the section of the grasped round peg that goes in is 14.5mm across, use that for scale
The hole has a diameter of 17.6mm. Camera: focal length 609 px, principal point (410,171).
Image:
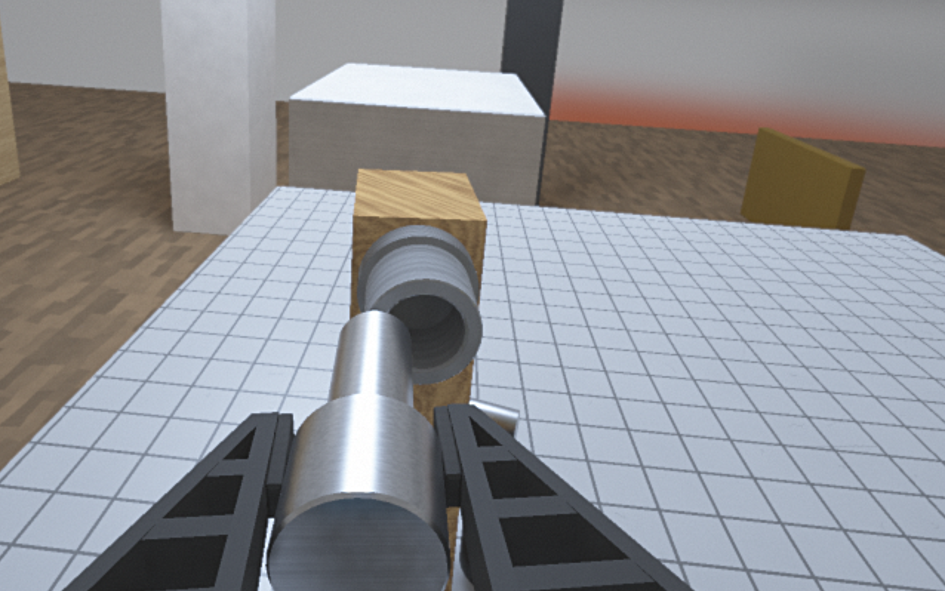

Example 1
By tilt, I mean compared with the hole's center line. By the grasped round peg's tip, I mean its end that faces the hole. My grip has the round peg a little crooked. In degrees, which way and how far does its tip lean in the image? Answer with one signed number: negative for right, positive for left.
-2°

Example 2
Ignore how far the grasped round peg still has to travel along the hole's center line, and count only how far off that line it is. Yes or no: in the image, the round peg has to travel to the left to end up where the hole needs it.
No

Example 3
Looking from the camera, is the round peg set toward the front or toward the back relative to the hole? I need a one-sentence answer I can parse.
It is set toward the front.

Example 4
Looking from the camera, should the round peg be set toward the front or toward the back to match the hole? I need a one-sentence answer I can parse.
It should be set toward the back.
